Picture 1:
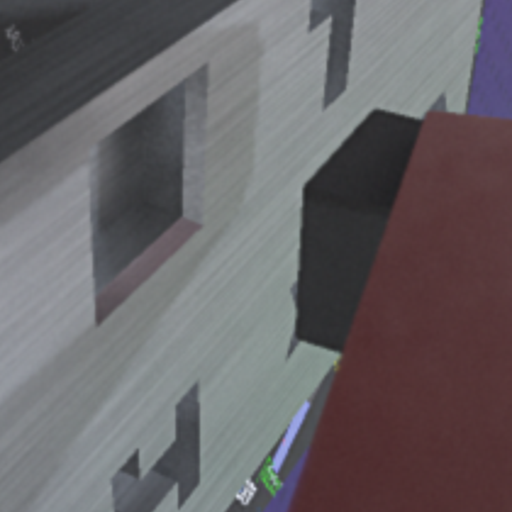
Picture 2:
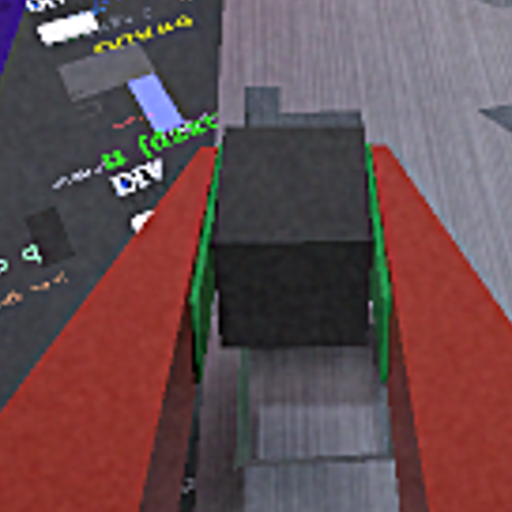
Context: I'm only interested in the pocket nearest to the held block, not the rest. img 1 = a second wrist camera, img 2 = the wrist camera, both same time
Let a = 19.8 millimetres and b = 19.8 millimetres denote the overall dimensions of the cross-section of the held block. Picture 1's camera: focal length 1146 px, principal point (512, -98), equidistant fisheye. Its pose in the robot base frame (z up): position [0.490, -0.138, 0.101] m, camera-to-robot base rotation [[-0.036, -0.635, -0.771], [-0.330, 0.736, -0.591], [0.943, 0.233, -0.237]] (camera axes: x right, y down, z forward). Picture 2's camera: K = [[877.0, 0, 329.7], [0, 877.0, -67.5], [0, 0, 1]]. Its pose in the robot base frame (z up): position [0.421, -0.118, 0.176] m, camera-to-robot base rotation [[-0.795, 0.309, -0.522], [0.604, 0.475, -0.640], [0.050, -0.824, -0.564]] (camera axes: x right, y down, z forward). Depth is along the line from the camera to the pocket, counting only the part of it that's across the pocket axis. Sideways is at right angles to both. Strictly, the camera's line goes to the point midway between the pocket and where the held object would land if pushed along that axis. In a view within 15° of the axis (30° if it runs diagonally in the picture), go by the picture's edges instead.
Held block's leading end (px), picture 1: (333, 220)
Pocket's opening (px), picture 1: (152, 192)
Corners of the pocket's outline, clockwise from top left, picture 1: (99, 157), (199, 81), (195, 221), (104, 306)
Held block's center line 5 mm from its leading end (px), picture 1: (375, 232)
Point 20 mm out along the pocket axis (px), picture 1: (302, 249)
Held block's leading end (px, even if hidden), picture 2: (294, 285)
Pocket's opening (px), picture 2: (316, 380)
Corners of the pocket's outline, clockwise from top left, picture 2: (251, 321), (375, 317), (389, 446), (249, 452)
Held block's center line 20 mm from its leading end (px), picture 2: (293, 190)
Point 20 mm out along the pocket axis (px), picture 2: (322, 306)
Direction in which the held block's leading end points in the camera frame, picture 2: [-0.01, 0.85, 0.53]
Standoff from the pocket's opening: 22.6 mm
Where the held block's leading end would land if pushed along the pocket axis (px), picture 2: (290, 370)
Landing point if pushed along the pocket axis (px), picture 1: (160, 157)

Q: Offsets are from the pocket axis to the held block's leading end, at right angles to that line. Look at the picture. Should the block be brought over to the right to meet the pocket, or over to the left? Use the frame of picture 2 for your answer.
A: right

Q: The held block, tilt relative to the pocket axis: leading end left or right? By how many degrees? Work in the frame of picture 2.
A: Right, 2°

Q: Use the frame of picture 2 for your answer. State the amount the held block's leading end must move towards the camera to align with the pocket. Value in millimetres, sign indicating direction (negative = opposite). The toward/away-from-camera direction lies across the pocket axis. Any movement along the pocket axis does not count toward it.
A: 1.4

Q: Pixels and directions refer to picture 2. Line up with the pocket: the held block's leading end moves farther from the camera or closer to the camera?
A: Closer
